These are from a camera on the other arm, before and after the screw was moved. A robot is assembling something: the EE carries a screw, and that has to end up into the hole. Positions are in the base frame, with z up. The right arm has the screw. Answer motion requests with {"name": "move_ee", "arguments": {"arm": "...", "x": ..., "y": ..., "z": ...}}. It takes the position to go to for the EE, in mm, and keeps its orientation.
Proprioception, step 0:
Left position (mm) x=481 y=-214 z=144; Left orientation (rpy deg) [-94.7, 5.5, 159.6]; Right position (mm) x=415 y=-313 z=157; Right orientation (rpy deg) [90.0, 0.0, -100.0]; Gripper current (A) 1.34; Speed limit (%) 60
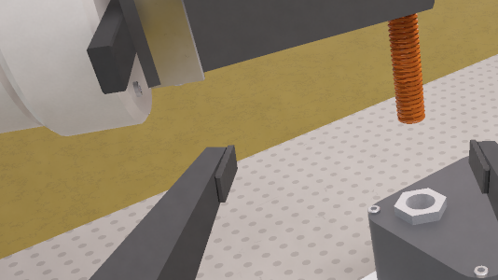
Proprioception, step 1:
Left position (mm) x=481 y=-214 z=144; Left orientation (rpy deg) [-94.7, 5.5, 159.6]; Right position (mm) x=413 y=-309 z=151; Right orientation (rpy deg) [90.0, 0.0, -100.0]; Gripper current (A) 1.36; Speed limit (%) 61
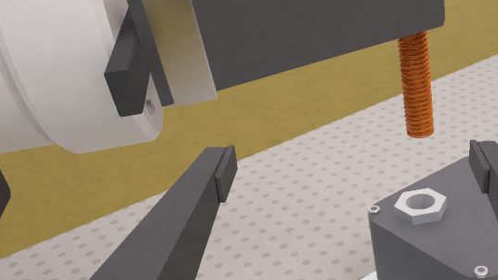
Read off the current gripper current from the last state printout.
1.36 A
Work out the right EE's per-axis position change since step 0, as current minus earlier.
x=-2 y=4 z=-6
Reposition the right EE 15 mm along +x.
{"name": "move_ee", "arguments": {"arm": "right", "x": 428, "y": -309, "z": 151}}
